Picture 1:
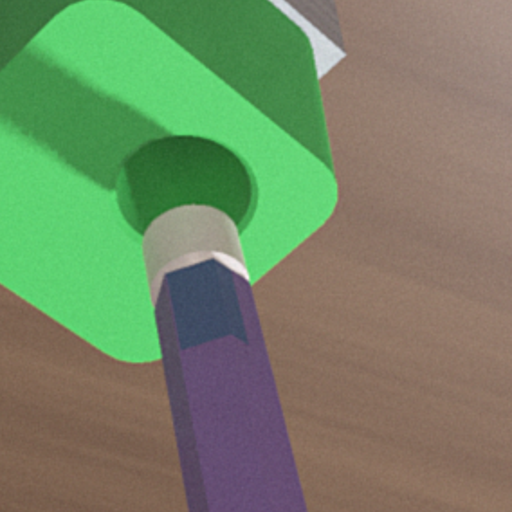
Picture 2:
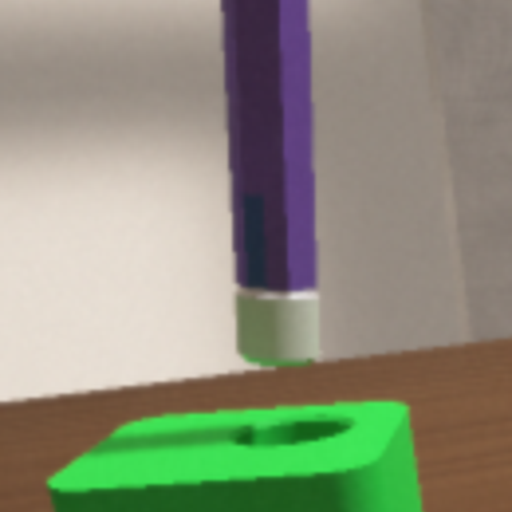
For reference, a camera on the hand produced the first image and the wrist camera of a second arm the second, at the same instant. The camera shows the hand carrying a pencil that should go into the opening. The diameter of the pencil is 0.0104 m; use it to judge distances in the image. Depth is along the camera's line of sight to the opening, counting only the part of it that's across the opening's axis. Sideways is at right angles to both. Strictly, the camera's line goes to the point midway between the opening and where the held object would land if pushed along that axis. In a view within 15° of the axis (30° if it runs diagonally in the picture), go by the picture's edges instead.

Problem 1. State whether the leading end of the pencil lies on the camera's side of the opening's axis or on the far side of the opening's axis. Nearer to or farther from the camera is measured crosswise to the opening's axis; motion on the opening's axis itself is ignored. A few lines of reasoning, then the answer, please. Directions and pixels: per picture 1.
Picture 1: leading end at (189, 237), opening at (184, 196)
Picture 2: leading end at (279, 361), opening at (291, 429)
Let g be the gap along the axis, d the offset away from picture 1's camera, and s the offset to the right in picture 1
s ≈ 0.4 mm
In picture 1 it looks 4.4 mm out along the axis: 0.55 g + 0.83 d = 4.4
In picture 2 it looks 9.1 mm out along the axis: 0.97 g - 0.19 d + 0.11 s = 9.1
Solving: g = 9.2 mm, d = -0.8 mm
Final answer: Camera's side
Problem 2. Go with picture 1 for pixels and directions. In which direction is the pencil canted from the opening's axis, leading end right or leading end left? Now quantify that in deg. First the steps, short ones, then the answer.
Leading end at (189, 237)
30 mm back along its center line: (231, 437)
If it were straight, that would be at (194, 425)
The difference has a component of 36.6 px right
At about 10.86 px/mm, that's 36.6 / 10.86 = 3.4 mm
Its tail end leans asin(3.4 / 30) = 7° that way, so its leading end points left
Final answer: Left, 7 degrees
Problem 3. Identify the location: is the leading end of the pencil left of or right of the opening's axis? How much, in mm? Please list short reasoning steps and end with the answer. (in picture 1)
Leading end at (189, 237), opening at (184, 196)
Gap along the axis ≈ 9.2 mm
Pushed straight in, it lands at (187, 190)
Its miss has a component of 3.6 px right
Scale that way ≈ 8.95 px/mm
Offset = 3.6 / 8.95 = 0.4 mm
Final answer: Right, 0.4 mm
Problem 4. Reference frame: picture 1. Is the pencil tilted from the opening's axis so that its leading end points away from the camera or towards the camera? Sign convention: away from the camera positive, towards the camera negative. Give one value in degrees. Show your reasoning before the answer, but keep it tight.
Leading end at (189, 237)
30 mm back along its center line: (231, 437)
If it were straight, that would be at (194, 425)
The difference has a component of 16.3 px away from the camera
At about 8.05 px/mm, that's 16.3 / 8.05 = 2.0 mm
Its tail end leans asin(2.0 / 30) = 4° that way, so its leading end points towards the camera
Final answer: -4
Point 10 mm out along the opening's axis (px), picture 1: (185, 247)
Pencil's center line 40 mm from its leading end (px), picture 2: (266, 35)
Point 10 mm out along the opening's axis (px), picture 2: (278, 356)
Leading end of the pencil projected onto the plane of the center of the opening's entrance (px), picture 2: (291, 428)
